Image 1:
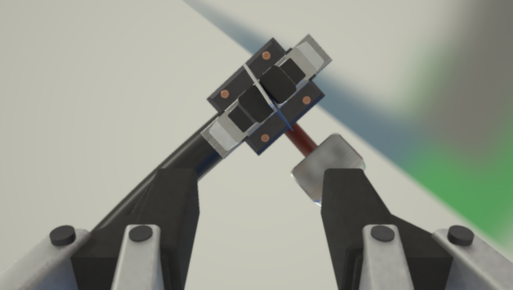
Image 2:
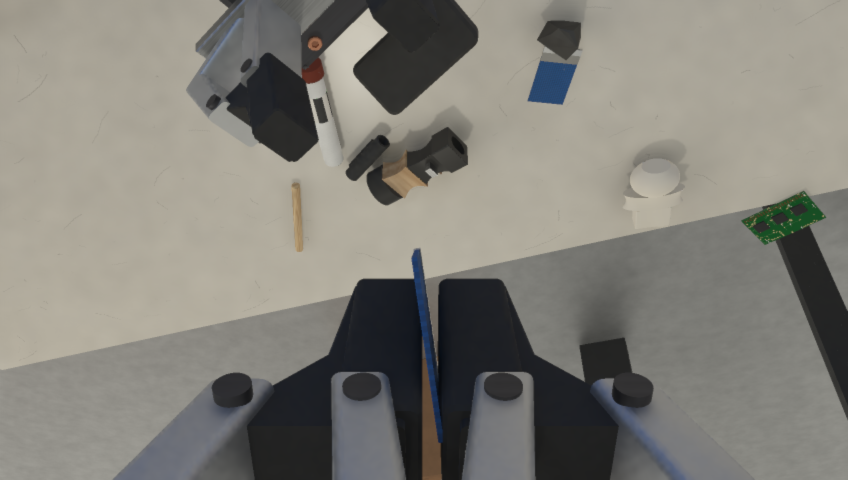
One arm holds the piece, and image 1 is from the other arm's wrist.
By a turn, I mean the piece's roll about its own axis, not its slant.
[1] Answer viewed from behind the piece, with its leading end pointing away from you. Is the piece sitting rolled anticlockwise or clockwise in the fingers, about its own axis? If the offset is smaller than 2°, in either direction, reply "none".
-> Anticlockwise
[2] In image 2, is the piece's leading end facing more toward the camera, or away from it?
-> Away
